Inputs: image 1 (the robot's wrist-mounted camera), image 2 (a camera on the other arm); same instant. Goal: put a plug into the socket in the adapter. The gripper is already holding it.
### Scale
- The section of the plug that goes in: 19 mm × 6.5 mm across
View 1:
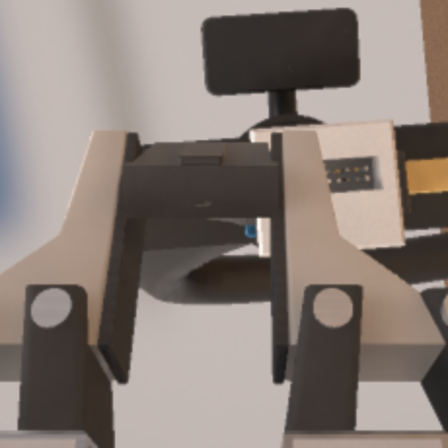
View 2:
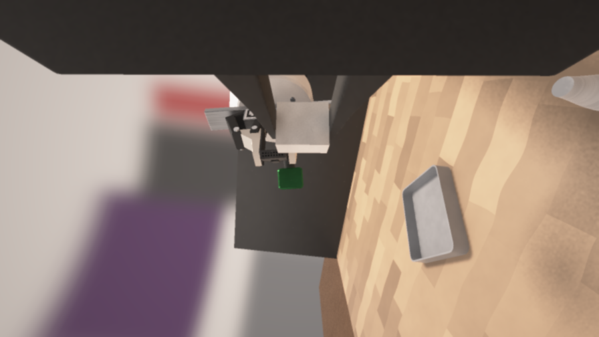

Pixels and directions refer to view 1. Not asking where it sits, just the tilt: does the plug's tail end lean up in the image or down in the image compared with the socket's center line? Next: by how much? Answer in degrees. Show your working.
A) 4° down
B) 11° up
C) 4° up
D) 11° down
Leading end at x=212, y=160
20 mm back along its center line: x=203, y=182
If it were straight, that would be at x=202, y=156
The difference has a component of 26.3 px down in the image
At about 7.15 px/mm, that's 26.3 / 7.15 = 3.7 mm
Its tail end leans asin(3.7 / 20) = 11° that way, so its leading end points up in the image
Answer: D
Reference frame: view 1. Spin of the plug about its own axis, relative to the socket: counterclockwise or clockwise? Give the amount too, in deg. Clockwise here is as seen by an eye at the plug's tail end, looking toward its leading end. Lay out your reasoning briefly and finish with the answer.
Across its leading end, its midline runs from x=156, y=160 to x=268, y=160
Matched to the socket, that would run from x=156, y=164 to x=267, y=156
So it's rolled about 4° clockwise
Answer: Clockwise, 4°
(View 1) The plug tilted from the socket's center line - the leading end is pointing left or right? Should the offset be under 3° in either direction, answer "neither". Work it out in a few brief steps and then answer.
Leading end at x=212, y=160
20 mm back along its center line: x=203, y=182
If it were straight, that would be at x=202, y=156
The difference has a component of 0.9 px right
At about 7.11 px/mm, that's 0.9 / 7.11 = 0.1 mm
Its tail end leans asin(0.1 / 20) = 0° that way
Answer: neither
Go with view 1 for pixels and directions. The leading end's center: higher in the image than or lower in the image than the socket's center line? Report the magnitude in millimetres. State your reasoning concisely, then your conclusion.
Leading end at x=212, y=160, socket at x=334, y=175
Gap along the axis ≈ 24.9 mm
Pushed straight in, it lands at x=220, y=164
Its miss has a component of 11.8 px up in the image
Scale that way ≈ 4.87 px/mm
Offset = 11.8 / 4.87 = 2.4 mm
Answer: Higher, 2.4 mm
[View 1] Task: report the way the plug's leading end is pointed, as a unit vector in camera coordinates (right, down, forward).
[0.00, -0.06, 1.00]
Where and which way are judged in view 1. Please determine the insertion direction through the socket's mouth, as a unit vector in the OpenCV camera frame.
[0.01, 0.12, 0.99]
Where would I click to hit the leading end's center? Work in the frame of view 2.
x=272, y=153
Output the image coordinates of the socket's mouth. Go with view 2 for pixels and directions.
x=305, y=136
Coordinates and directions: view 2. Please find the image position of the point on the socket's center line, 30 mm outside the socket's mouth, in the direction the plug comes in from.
x=304, y=150
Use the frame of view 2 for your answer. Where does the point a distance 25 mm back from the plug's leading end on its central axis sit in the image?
x=276, y=157
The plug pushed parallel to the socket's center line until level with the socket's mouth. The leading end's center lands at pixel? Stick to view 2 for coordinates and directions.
x=267, y=142
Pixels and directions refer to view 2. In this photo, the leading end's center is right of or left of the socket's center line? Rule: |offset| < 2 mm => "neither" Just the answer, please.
Left
